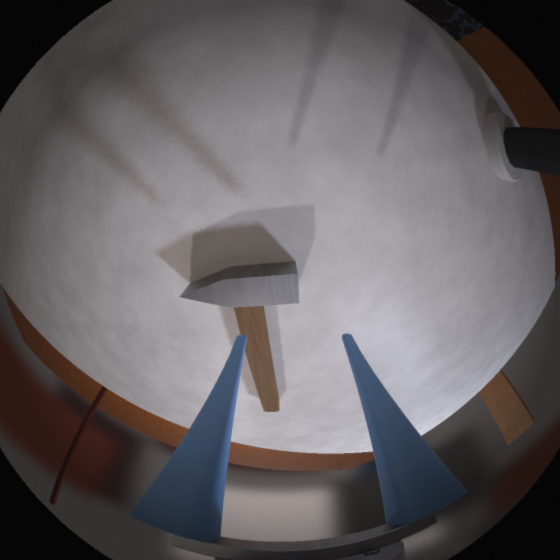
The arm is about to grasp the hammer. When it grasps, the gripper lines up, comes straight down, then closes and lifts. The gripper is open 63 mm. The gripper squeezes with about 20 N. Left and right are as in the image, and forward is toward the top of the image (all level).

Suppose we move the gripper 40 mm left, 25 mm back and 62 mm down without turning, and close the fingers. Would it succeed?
Yes
